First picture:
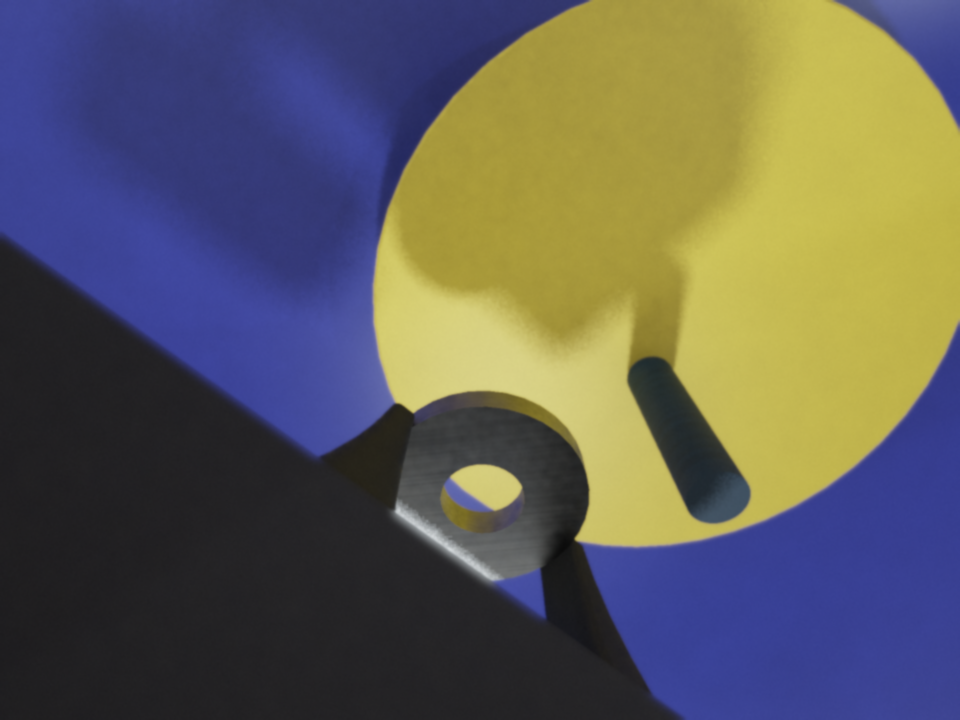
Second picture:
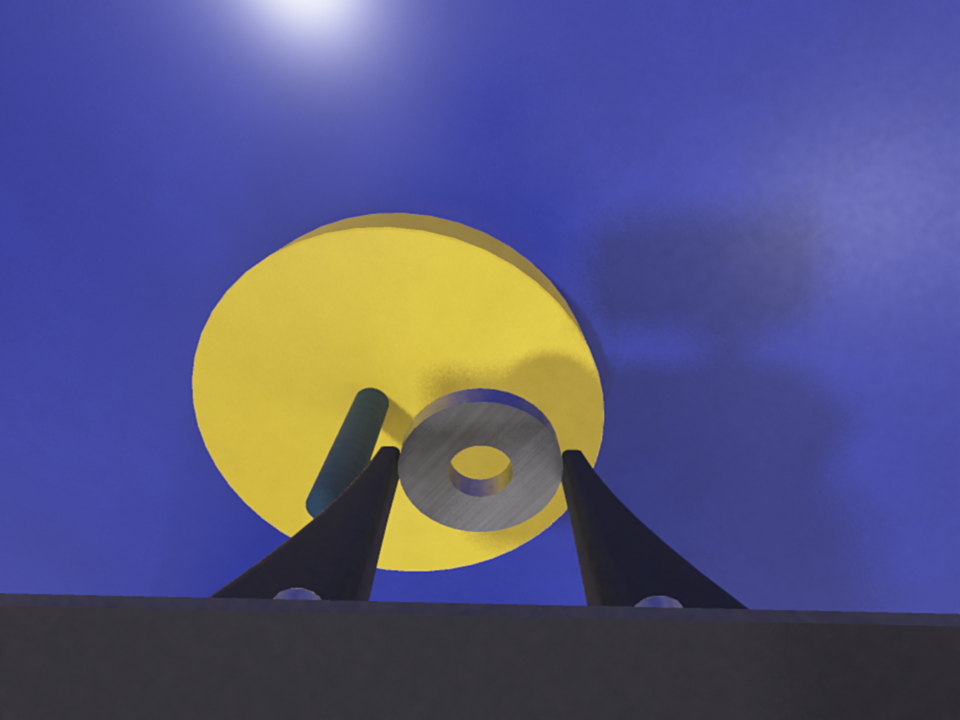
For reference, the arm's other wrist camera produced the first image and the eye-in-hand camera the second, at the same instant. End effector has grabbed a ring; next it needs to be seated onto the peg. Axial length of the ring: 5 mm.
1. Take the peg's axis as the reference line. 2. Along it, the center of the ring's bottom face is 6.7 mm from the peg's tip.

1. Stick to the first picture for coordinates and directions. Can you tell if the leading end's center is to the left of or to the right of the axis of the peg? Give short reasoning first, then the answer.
Leading end at (483, 479), peg at (718, 498)
Gap along the axis ≈ 6.7 mm
Pushed straight on, it lands at (482, 456)
Its miss has a component of 212.7 px to the left
Scale that way ≈ 5.71 px/mm
Offset = 212.7 / 5.71 = 37.3 mm
=> Left

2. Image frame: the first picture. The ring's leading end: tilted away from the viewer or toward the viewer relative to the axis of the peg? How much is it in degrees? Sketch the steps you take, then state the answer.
If it were straight, the ring would be seen about 36° from end-on
It's seen about 36° from end-on
Its rear end leans 36 - 36 = 0°
=> 0°

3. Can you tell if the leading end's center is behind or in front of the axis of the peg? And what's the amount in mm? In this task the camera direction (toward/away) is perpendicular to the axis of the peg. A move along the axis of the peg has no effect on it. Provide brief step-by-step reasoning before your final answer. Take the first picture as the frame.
The first picture: leading end at (483, 479), peg at (718, 498)
The second picture: leading end at (480, 455), peg at (329, 507)
Let g be the gap along the axis, d the offset away from the first picture's camera, and s the offset to the right in the first picture
s ≈ -37.3 mm
In the first picture it looks -17.6 mm out along the axis: 0.68 g + 0.71 d + 0.17 s = -17.6
In the second picture it looks 25.1 mm across the axis (right is positive): -1.0 d - 0.08 s = 25.1
Solving: g = 6.5 mm, d = -22.1 mm
=> 22.1 mm in front

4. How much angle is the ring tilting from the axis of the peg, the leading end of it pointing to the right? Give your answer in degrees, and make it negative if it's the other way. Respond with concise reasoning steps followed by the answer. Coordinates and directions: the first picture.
Leading end at (483, 479)
10 mm back along its center line: (482, 519)
If it were straight, that would be at (483, 520)
The difference has a component of 1.2 px to the left
At about 6.6 px/mm, that's 1.2 / 6.6 = 0.2 mm
Its rear end leans asin(0.2 / 10) = 1° that way, so its leading end points to the right
=> 1
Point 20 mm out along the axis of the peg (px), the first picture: (765, 582)
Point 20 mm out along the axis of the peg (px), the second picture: (300, 578)
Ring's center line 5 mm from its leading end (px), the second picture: (480, 470)
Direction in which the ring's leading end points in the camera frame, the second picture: [-0.01, -0.45, 0.89]
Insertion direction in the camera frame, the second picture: [0.01, -0.46, 0.89]
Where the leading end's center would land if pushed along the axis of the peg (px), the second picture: (480, 436)
